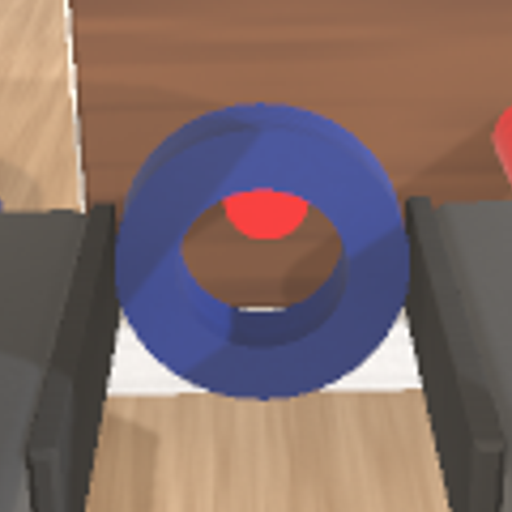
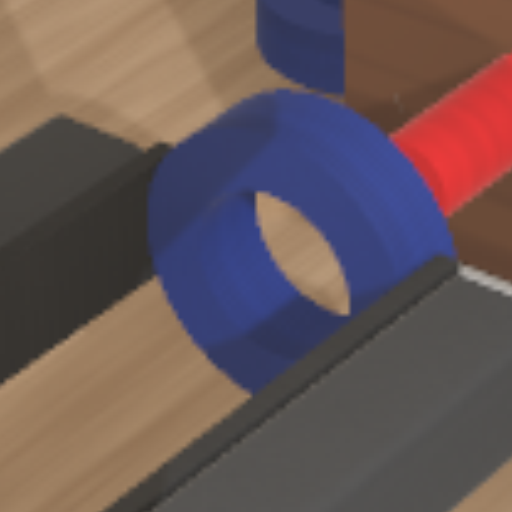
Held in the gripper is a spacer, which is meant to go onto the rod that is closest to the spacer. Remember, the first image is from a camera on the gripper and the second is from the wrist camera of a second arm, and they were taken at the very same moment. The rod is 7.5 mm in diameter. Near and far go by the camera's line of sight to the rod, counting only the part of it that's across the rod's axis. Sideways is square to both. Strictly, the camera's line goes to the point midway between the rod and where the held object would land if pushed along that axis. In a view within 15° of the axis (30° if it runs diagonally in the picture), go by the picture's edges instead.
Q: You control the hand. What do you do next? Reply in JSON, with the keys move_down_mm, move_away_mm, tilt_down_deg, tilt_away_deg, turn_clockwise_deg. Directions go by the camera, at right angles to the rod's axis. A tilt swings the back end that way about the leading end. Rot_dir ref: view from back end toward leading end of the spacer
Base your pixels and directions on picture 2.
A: {"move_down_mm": 0.5, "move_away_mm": -0.3, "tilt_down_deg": 0, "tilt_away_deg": 0, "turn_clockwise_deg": 0}
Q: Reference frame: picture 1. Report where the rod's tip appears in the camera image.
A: [266, 200]
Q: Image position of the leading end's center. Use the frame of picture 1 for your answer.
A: [261, 237]
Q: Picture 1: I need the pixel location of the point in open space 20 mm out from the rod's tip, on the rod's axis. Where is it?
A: [269, 295]
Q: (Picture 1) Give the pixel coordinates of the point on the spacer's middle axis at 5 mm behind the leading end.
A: [261, 261]
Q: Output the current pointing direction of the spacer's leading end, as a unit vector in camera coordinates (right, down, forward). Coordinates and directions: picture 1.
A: [-0.01, -0.45, 0.89]
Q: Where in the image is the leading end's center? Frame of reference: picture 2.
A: [330, 233]
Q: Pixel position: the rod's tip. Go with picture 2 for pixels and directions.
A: [405, 186]
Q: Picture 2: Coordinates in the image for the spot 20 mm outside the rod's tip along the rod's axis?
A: [240, 307]
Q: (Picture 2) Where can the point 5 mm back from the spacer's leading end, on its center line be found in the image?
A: [288, 264]
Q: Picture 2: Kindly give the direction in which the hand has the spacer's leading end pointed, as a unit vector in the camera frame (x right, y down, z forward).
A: [0.59, -0.43, 0.68]
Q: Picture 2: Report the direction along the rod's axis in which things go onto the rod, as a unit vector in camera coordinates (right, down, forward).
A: [0.60, -0.43, 0.68]
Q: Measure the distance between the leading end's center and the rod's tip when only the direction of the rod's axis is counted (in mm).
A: 8.7 mm
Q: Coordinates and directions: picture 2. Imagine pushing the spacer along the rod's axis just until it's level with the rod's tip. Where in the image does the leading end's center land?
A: [399, 182]
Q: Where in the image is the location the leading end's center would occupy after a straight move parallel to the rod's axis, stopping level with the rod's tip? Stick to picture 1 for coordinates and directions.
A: [260, 200]
